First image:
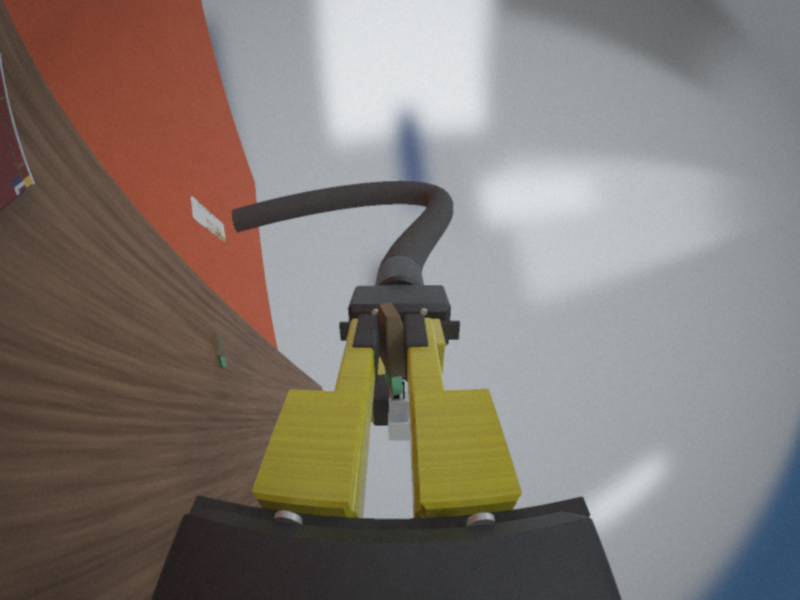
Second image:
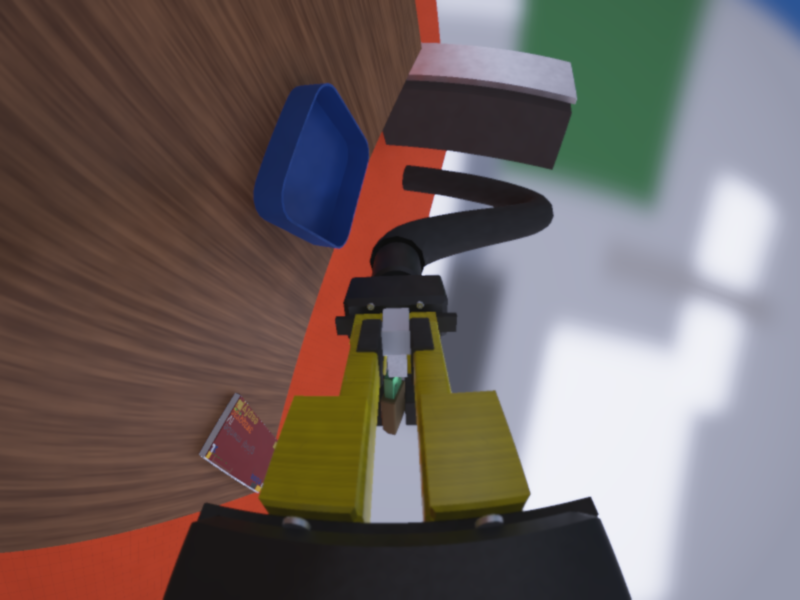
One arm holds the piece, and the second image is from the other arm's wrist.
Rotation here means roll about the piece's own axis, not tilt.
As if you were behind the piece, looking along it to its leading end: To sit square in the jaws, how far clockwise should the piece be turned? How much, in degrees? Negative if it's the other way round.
17
